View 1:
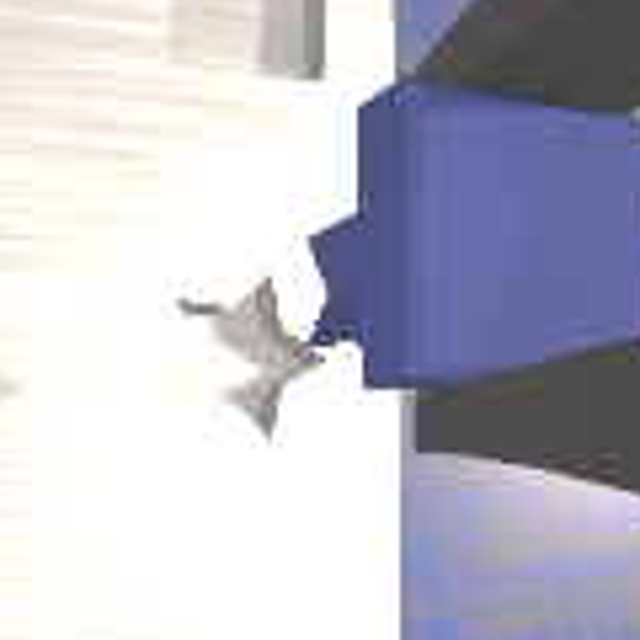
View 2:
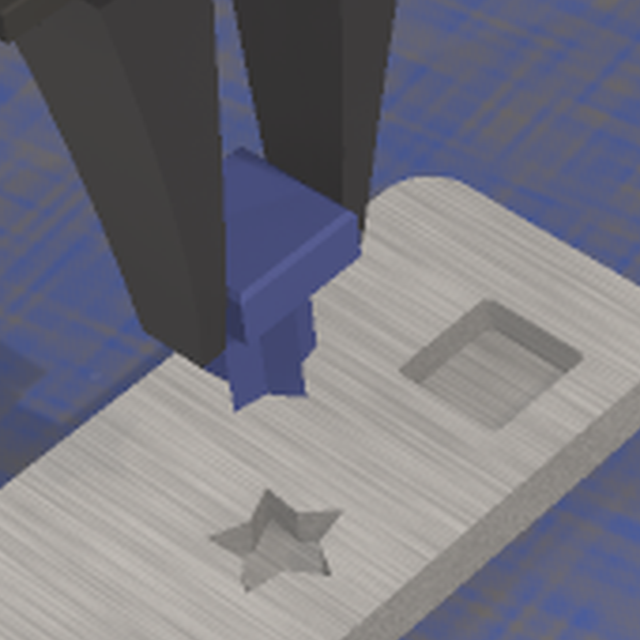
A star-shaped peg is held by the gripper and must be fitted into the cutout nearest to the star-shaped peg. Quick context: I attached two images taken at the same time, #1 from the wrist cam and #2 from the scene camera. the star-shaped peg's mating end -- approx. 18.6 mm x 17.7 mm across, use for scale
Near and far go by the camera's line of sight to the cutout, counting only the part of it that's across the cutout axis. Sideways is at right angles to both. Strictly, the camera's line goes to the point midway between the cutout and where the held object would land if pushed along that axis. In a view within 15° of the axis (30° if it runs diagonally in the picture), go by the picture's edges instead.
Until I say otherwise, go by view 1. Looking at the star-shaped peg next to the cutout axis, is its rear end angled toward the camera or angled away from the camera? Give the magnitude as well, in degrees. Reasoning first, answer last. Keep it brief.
If it were straight, the star-shaped peg would be seen about 27° from end-on
It's seen about 27° from end-on
Its rear end leans 27 - 27 = 0°
Answer: 0 degrees

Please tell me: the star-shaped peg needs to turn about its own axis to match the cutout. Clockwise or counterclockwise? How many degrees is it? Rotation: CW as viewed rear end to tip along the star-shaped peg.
0 degrees

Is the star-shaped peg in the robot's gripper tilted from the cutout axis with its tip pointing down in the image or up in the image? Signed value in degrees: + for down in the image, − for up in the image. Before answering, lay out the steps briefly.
Tip at (370, 298)
30 mm back along its center line: (518, 244)
If it were straight, that would be at (520, 243)
The difference has a component of 0.4 px down in the image
At about 11.59 px/mm, that's 0.4 / 11.59 = 0.0 mm
Its rear end leans asin(0.0 / 30) = 0° that way
Answer: 0
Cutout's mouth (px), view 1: (245, 354)
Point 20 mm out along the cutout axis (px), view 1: (302, 334)
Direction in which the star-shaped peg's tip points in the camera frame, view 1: [-0.42, -0.01, 0.91]
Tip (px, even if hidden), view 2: (262, 373)
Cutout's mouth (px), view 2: (278, 540)
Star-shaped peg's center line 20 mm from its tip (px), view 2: (249, 284)
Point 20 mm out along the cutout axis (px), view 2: (267, 458)
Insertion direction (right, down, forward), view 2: [-0.02, 0.74, 0.67]
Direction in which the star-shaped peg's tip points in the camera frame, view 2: [-0.01, 0.74, 0.67]
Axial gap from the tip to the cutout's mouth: 38.9 mm
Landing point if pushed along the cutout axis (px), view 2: (284, 536)
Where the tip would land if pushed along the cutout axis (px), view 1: (246, 346)
